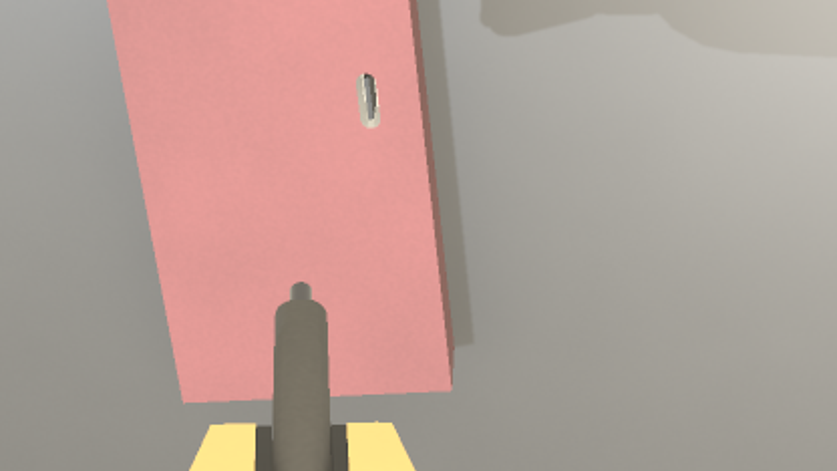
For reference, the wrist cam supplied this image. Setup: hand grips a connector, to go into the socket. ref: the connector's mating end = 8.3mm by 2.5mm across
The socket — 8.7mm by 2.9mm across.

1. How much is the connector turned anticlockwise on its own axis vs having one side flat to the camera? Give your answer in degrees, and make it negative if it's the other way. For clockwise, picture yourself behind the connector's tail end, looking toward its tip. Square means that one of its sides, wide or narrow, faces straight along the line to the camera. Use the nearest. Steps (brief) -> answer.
Across its tip, its midline runs from [290, 313] to [312, 312]
Square to the camera, that would run from [290, 313] to [312, 312]
So it's rolled about 0°
Final answer: 0

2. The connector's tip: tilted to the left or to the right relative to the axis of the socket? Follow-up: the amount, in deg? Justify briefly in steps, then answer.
Tip at [301, 312]
20 mm back along its center line: [301, 416]
If it were straight, that would be at [279, 418]
The difference has a component of 21.3 px to the right
At about 9.85 px/mm, that's 21.3 / 9.85 = 2.2 mm
Its tail end leans asin(2.2 / 20) = 6° that way, so its tip points to the left
Final answer: Left, 6°

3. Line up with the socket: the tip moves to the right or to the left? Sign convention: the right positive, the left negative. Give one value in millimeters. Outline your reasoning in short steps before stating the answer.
Tip at [301, 312], socket at [368, 101]
Gap along the axis ≈ 62.7 mm
Pushed straight in, it lands at [348, 80]
Its miss has a component of 22.9 px to the left
Scale that way ≈ 6.93 px/mm
Offset = 22.9 / 6.93 = 3.3 mm
Final answer: 3.3

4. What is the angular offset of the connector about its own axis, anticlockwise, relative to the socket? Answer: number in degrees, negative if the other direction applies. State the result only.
-7

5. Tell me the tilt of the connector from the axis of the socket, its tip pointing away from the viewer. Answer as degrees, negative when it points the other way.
2

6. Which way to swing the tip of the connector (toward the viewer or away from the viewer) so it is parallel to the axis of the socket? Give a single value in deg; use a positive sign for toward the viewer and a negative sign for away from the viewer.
2

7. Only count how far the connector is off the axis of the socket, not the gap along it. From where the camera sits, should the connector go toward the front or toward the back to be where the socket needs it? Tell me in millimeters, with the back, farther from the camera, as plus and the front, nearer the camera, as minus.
+2.7 mm

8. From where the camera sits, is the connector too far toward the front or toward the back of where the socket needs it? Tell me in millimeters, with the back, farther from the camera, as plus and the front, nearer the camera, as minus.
-2.7 mm

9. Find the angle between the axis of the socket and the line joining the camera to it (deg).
26°
